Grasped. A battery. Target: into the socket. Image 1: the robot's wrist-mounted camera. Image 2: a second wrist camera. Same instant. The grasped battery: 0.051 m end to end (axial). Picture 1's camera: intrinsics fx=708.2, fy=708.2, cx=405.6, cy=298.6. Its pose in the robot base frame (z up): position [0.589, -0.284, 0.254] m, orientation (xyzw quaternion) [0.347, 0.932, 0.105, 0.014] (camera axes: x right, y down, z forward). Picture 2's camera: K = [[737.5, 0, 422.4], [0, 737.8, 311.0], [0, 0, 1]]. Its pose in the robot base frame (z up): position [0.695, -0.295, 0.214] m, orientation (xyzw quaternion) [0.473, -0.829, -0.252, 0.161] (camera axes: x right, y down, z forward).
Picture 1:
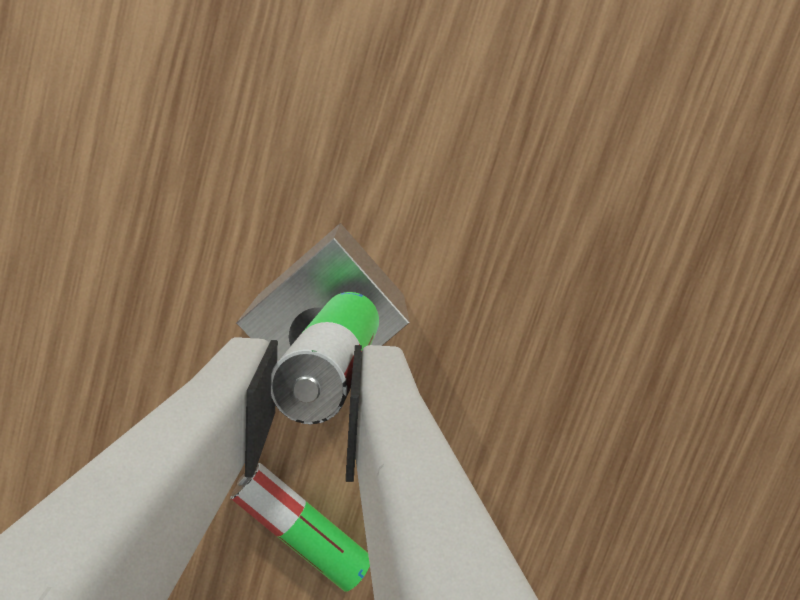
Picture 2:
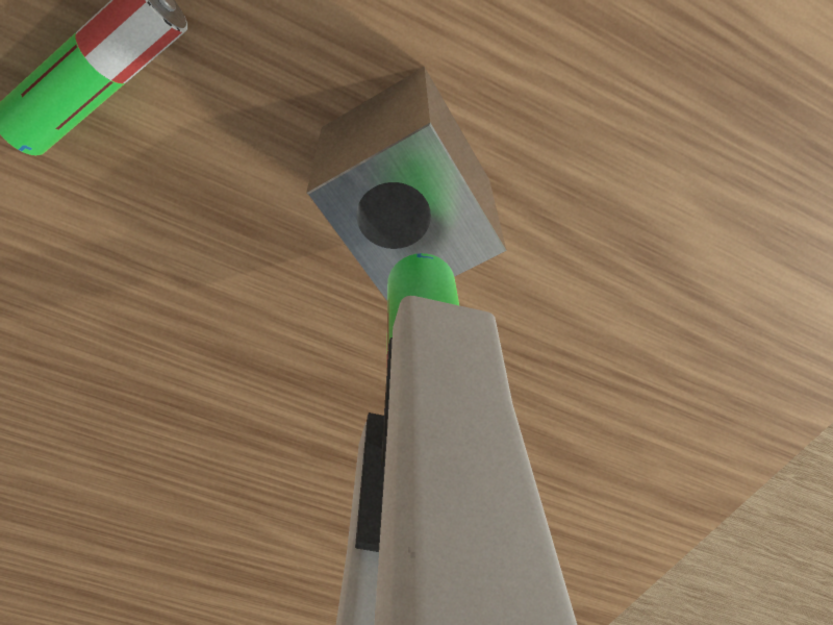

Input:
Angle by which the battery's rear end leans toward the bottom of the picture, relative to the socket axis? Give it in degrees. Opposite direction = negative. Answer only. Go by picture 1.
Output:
+1
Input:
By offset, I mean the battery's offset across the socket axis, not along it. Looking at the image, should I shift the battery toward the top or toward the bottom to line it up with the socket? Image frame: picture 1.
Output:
Shift it toward the bottom of the image.
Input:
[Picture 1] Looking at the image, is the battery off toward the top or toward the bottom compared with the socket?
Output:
It's off toward the top of the image.
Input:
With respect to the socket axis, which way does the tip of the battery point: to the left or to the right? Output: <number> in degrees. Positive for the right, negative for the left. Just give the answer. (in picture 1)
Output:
+7
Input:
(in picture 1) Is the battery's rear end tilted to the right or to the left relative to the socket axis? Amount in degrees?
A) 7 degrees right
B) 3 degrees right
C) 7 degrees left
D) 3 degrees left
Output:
C
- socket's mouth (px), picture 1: (319, 336)
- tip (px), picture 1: (350, 319)
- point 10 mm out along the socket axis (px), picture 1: (316, 347)
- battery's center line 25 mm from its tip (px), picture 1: (332, 348)
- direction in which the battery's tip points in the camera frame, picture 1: [0.08, -0.22, 0.97]
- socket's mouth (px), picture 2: (393, 216)
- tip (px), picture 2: (421, 283)
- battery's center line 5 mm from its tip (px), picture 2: (422, 294)
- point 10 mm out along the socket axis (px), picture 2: (393, 239)
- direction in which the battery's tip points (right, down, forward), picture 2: [-0.04, -0.46, 0.89]
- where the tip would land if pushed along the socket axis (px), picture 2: (419, 256)
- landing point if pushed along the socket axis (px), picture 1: (352, 309)
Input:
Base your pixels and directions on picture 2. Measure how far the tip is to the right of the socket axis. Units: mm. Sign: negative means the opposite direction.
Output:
+5.6
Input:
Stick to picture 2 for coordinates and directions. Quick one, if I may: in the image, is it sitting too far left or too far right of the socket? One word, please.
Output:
right
